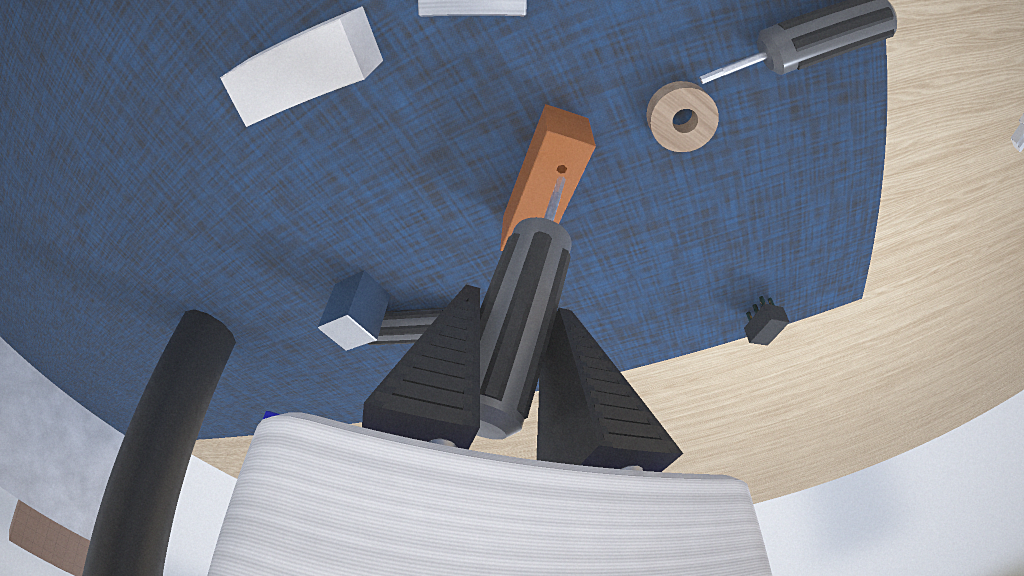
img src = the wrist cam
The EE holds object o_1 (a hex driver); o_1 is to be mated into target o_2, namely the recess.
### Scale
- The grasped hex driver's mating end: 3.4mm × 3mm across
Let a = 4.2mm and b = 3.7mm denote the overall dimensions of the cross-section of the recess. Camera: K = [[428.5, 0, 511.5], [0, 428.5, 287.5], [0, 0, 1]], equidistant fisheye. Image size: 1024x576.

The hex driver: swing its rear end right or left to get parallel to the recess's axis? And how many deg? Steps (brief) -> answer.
Leading end at [561, 179]
50 mm back along its center line: [529, 278]
If it were straight, that would be at [569, 272]
The difference has a component of 41.1 px left
At about 3.41 px/mm, that's 41.1 / 3.41 = 12.1 mm
Its rear end leans asin(12.1 / 50) = 14° that way, so its leading end points right
So: right, 14 degrees
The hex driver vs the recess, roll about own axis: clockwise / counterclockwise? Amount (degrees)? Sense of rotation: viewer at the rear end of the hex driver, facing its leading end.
Hard to tell from this view: somewhere between 22 degrees clockwise and 10 degrees counterclockwise. I'd look again from closer, or from another side.
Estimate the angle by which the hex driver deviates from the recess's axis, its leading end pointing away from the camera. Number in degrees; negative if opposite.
-4
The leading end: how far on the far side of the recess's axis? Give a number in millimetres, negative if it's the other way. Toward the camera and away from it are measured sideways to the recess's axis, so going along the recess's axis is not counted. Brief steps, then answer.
Leading end at [561, 179], recess at [561, 169]
Gap along the axis ≈ 5.9 mm
Pushed straight in, it lands at [560, 171]
Its miss has a component of 1.6 px farther from the camera
Scale that way ≈ 2.19 px/mm
Offset = 1.6 / 2.19 = 0.7 mm
So: 0.7
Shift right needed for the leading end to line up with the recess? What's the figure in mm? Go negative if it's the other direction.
0.5
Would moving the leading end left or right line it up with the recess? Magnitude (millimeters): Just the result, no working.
right, 0.5 mm
